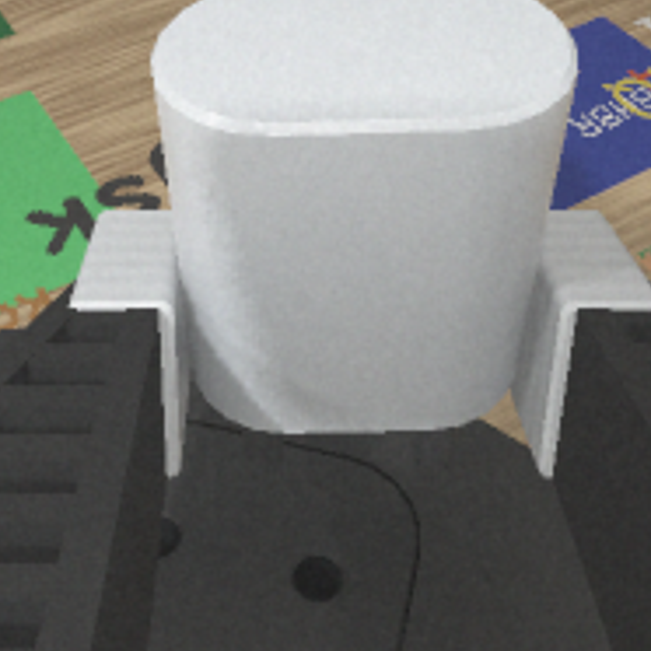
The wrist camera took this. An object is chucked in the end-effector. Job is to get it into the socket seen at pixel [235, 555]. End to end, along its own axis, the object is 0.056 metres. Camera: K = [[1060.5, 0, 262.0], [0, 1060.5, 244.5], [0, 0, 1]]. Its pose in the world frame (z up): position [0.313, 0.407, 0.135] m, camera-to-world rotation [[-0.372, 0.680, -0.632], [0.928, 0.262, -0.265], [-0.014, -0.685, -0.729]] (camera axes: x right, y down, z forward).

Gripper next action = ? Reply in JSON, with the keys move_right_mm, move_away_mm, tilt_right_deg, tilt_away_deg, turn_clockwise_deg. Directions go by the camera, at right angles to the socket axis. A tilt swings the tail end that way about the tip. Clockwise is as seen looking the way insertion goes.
{"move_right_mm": -12.5, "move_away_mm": -8.3, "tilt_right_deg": 1, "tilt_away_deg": -1, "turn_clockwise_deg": 16}

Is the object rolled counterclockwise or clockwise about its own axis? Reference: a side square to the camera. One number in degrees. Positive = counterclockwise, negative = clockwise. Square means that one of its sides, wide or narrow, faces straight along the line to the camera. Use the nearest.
5

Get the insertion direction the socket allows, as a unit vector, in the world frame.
[0.00, 0.00, -1.00]

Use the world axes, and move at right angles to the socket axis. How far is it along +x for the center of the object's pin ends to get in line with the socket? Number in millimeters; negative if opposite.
12

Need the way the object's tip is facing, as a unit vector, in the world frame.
[0.02, 0.03, -1.00]

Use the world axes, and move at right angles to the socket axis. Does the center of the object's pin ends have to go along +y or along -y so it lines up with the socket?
-y
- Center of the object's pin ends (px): x=348, y=459
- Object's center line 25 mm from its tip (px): x=353, y=312
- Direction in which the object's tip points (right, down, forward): [0.04, 0.70, 0.71]
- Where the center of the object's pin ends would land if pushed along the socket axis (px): x=345, y=492
